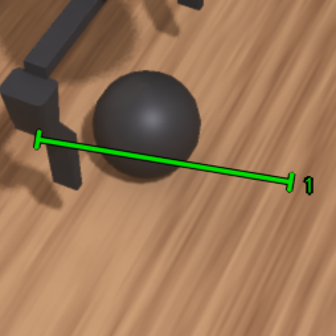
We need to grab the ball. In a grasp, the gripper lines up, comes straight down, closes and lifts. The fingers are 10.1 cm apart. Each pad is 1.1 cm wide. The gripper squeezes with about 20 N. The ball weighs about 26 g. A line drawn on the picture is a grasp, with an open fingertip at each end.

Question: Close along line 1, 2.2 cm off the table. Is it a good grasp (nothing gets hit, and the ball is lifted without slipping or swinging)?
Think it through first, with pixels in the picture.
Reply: Open fingertips: [37, 139] and [290, 182]
Way in: clear.
The fingers overlap it by 1.7 cm from their tips.
They only catch its edge, so the first finger pushes it aside.
Answer: No.
